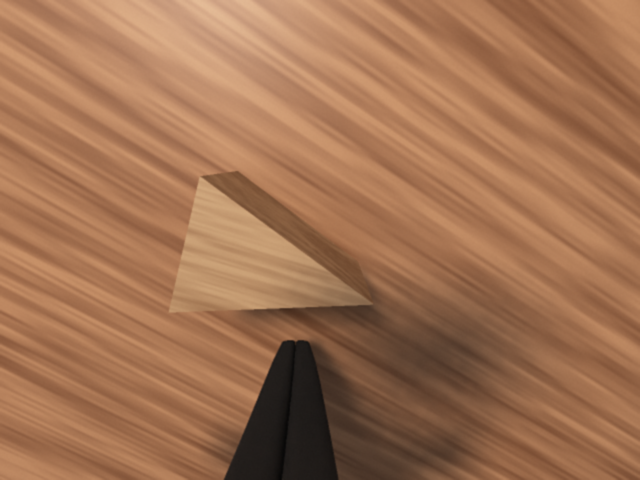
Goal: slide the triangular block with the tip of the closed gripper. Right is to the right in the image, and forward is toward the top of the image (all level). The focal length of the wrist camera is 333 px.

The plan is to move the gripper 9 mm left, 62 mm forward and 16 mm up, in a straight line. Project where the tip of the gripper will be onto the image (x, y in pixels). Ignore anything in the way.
(262, 199)

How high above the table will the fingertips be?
26 mm

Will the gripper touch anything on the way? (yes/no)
yes

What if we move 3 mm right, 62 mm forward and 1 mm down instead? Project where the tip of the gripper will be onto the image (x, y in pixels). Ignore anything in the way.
(300, 194)

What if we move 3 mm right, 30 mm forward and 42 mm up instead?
(294, 327)
